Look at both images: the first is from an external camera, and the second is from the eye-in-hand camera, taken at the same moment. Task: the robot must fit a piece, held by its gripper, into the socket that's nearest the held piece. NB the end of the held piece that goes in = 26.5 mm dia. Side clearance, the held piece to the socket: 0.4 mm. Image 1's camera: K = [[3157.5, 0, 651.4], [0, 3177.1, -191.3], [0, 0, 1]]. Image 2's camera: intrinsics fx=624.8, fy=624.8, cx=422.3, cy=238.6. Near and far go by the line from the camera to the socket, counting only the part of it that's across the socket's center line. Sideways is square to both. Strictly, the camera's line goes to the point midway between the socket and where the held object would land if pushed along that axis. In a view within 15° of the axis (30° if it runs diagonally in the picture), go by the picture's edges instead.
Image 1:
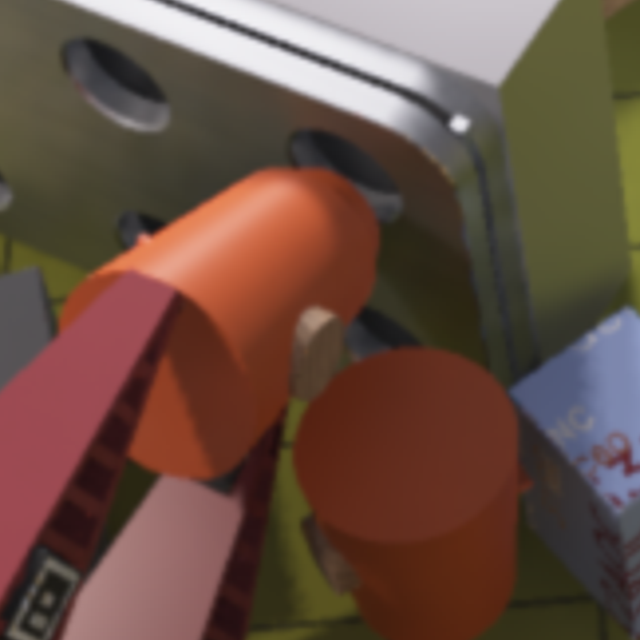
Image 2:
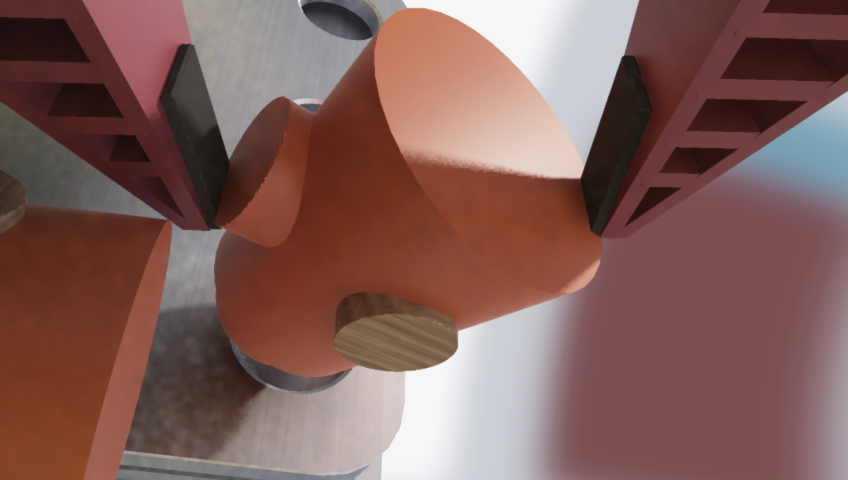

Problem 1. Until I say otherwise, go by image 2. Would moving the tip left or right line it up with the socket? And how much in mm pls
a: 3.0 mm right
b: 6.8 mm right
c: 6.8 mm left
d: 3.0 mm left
b

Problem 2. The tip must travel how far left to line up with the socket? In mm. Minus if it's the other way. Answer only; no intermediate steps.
-6.8

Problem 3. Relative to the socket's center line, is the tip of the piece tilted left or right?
left

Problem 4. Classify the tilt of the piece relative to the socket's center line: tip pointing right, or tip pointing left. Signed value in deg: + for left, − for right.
19
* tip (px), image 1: (329, 220)
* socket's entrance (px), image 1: (343, 176)
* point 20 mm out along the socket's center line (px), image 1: (294, 245)
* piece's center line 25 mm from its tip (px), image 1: (265, 278)
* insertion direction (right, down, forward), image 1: [0.47, -0.66, 0.59]
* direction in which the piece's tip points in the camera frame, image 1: [0.46, -0.38, 0.80]
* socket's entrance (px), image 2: (298, 330)
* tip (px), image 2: (272, 307)
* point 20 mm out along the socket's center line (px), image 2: (321, 284)
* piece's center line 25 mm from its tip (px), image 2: (344, 256)
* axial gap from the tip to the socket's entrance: 7.2 mm
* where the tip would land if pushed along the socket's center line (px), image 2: (266, 323)
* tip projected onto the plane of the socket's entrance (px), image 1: (347, 195)

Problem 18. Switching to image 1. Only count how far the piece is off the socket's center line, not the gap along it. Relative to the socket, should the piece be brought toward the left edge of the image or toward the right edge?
It should be brought toward the left edge.
